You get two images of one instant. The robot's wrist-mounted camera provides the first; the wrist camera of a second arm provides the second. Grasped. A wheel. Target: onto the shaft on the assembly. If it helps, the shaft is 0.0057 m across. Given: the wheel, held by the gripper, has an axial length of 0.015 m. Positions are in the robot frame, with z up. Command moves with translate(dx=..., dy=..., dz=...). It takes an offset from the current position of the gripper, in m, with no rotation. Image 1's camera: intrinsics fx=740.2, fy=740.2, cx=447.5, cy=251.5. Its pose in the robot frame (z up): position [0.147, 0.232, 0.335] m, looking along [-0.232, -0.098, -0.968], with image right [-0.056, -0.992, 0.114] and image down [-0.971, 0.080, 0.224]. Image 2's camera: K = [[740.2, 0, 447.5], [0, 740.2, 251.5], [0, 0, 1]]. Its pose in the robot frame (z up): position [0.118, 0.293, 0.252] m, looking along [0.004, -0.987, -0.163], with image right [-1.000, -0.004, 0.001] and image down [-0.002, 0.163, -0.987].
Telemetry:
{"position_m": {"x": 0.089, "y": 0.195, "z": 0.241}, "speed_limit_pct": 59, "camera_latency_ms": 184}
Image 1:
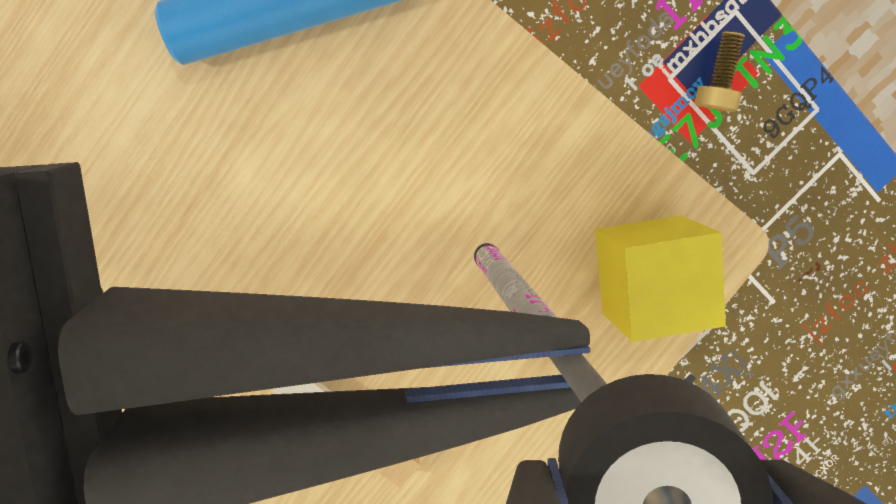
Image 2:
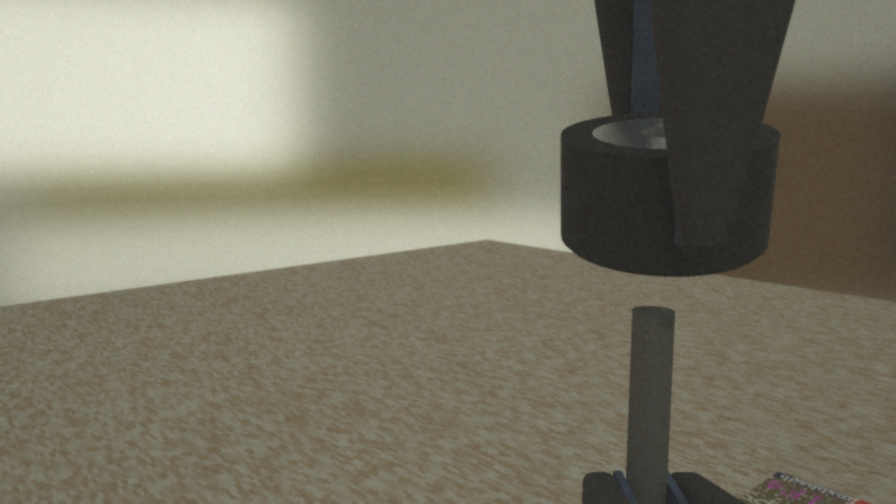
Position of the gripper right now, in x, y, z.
{"x": 0.089, "y": 0.195, "z": 0.241}
